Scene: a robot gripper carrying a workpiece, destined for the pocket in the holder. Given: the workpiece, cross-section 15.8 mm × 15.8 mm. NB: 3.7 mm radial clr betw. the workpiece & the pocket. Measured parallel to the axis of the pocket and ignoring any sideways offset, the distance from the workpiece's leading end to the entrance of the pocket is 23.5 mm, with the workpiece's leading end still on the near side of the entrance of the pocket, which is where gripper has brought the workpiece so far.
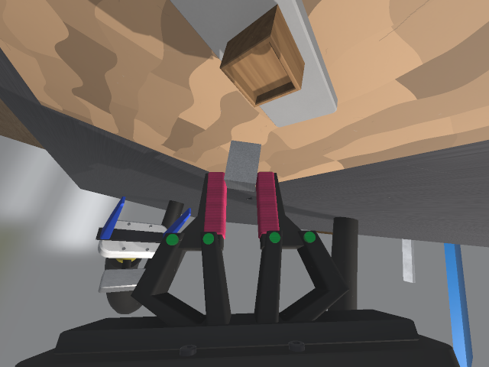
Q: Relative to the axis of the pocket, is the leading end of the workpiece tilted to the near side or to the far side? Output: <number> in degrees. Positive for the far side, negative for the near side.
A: 0.0

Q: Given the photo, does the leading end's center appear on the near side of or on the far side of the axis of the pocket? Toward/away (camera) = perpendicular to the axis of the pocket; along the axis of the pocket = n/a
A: Far side

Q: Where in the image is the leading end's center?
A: (246, 149)

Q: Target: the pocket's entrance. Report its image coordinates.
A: (260, 79)

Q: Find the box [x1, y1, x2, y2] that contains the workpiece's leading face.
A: [231, 140, 261, 157]

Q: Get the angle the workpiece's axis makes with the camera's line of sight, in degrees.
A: 62.6°

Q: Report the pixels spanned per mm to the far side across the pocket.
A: 1.8

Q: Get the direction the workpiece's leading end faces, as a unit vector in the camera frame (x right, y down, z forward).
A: [0.14, -0.95, 0.26]

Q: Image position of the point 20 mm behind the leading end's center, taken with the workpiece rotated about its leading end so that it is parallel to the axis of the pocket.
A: (238, 182)

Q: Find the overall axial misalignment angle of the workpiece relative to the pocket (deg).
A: 3.1°
